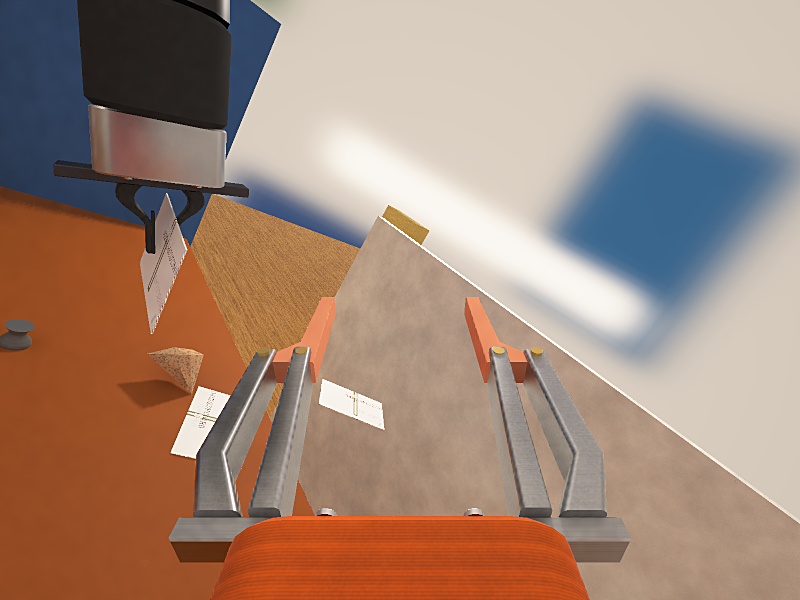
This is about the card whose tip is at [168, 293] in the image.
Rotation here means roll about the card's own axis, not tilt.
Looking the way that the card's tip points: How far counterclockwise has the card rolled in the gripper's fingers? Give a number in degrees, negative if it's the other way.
17
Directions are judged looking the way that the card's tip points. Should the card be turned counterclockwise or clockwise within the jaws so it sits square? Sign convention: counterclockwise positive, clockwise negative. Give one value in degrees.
-17
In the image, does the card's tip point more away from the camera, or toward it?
toward
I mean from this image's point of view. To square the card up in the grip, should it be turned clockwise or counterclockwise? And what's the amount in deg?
counterclockwise, 17 deg
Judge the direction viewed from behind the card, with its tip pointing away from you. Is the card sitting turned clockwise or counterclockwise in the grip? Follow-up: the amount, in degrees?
counterclockwise, 17 deg
